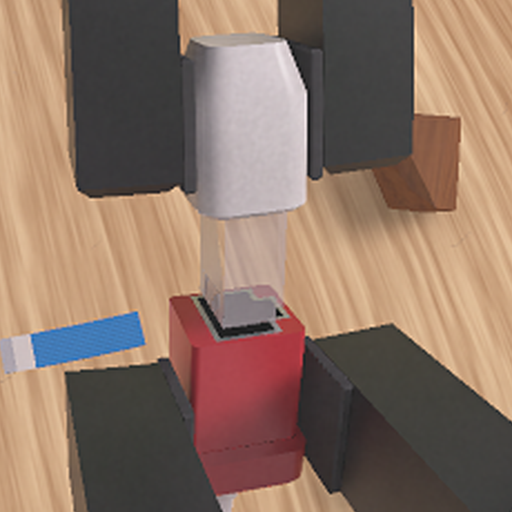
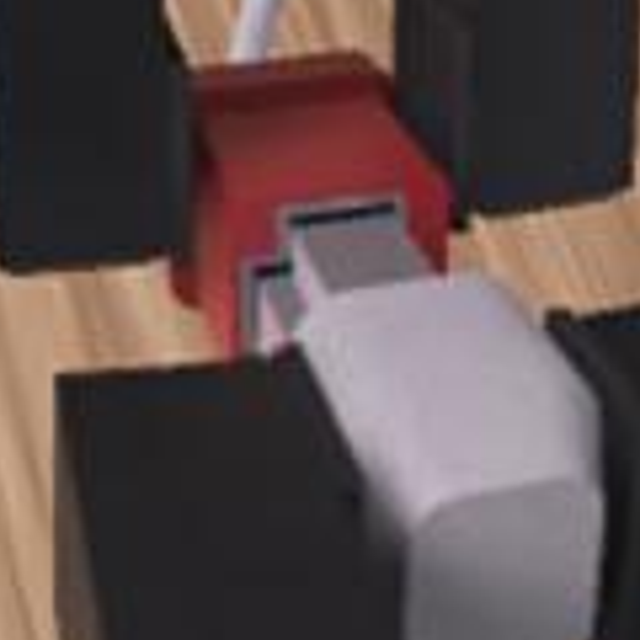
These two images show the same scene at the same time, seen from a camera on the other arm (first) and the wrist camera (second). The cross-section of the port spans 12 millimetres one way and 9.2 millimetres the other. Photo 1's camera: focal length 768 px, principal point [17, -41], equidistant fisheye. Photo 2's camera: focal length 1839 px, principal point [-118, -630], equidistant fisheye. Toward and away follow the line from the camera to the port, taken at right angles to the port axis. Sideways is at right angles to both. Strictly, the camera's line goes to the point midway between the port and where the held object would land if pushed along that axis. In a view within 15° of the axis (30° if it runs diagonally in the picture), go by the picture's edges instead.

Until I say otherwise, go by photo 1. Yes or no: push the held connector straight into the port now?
Yes. It's lined up and straight, so slide it straight in.
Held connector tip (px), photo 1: [235, 306]
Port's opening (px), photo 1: [234, 313]
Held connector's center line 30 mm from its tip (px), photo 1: [237, 74]
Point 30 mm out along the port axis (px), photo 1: [236, 83]
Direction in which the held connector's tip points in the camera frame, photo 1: [0.05, 1.00, 0.00]
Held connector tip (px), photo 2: [342, 300]
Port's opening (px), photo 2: [340, 292]
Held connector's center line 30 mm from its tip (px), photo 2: [478, 545]
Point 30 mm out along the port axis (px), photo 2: [475, 533]
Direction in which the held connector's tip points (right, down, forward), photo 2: [0.00, 0.06, 1.00]
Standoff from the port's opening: 1.1 mm
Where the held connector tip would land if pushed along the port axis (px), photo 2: [338, 293]
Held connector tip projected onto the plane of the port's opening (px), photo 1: [235, 313]
